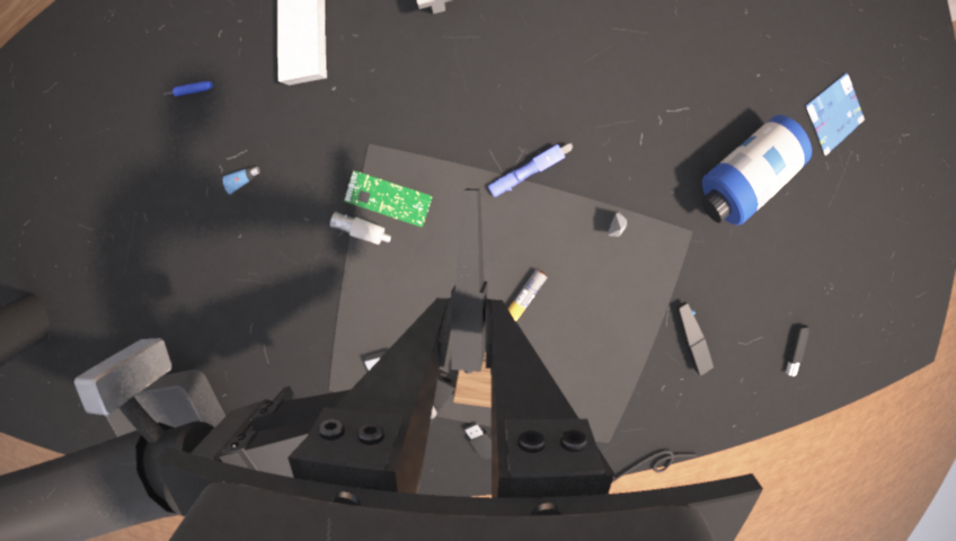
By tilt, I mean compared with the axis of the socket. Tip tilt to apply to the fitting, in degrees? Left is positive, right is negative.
+28°
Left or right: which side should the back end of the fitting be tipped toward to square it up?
Right
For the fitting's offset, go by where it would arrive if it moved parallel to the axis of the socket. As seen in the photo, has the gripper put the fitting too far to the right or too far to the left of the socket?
It has put it too far to the right.
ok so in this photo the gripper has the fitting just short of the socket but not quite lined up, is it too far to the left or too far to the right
too far to the right
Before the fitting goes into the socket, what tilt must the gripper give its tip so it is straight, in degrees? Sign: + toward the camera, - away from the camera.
+11°
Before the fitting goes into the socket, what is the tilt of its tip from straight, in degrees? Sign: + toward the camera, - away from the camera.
-11°
